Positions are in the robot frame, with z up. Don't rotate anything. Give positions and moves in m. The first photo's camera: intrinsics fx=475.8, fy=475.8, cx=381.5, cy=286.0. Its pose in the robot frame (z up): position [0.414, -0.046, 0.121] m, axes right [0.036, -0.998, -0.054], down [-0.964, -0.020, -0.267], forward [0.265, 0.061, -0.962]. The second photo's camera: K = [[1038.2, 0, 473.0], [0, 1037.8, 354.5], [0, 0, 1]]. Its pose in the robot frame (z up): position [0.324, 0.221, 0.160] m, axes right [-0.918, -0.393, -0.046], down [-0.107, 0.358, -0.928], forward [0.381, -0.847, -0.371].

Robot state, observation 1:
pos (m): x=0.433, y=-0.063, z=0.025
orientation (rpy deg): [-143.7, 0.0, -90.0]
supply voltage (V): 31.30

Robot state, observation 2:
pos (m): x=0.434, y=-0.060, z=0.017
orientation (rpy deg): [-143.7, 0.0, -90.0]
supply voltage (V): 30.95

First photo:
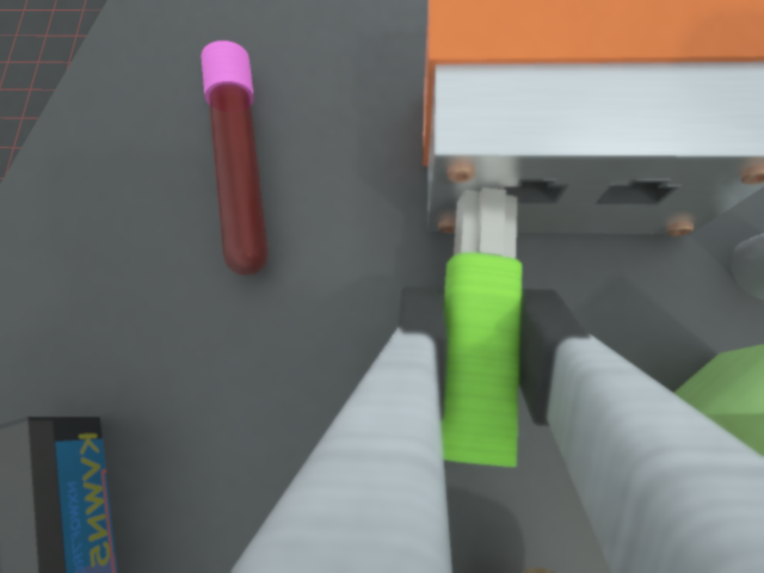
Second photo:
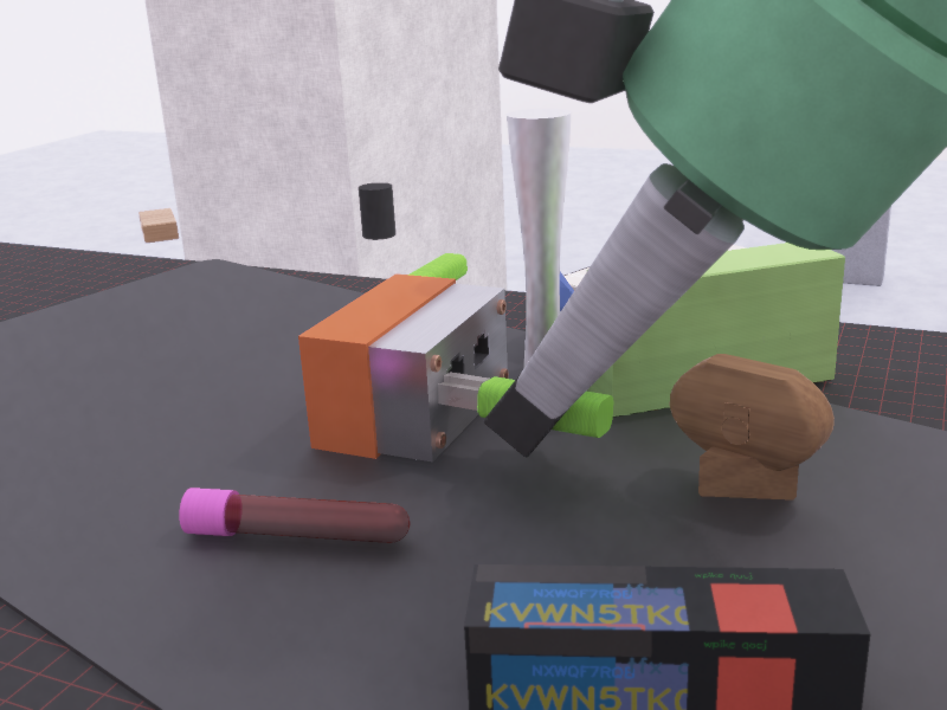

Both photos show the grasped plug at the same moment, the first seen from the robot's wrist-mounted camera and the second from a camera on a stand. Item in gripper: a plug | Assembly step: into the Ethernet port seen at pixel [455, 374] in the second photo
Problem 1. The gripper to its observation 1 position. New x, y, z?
x=0.433, y=-0.063, z=0.025

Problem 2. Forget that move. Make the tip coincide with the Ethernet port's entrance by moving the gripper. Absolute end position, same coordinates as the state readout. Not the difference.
x=0.434, y=-0.069, z=0.019
